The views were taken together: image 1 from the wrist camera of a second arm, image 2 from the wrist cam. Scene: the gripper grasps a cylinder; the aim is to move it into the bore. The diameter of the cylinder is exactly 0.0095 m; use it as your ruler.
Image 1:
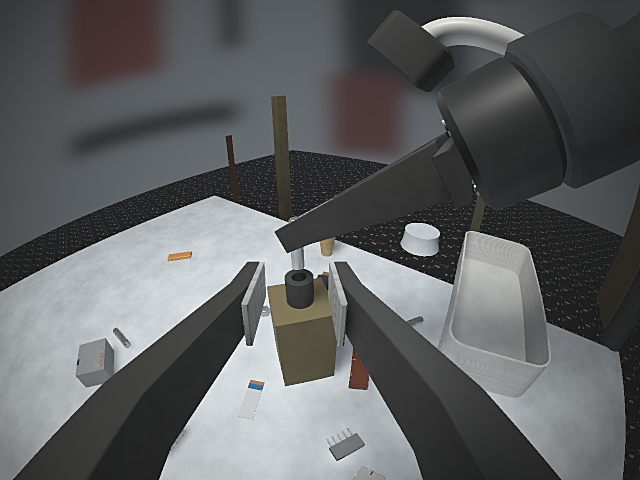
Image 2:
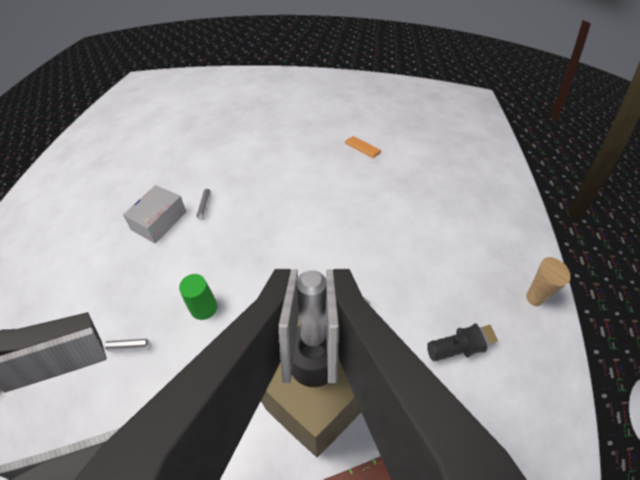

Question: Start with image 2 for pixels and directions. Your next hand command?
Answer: It's lined up and straight, so slide it straight in.
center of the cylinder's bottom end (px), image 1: (298, 268)
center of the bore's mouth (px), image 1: (298, 276)
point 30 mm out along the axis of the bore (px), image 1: (297, 242)
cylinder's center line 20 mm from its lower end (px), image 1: (296, 245)
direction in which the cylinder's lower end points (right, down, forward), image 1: [0.04, 0.88, 0.48]
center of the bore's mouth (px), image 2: (312, 345)
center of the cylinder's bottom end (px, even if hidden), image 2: (313, 337)
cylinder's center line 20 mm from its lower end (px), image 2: (312, 312)
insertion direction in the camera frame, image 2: [0.00, 0.65, 0.76]
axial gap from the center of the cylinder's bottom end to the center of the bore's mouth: 0.7 cm
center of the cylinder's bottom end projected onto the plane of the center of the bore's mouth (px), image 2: (313, 344)
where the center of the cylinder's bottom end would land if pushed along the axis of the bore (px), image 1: (298, 276)
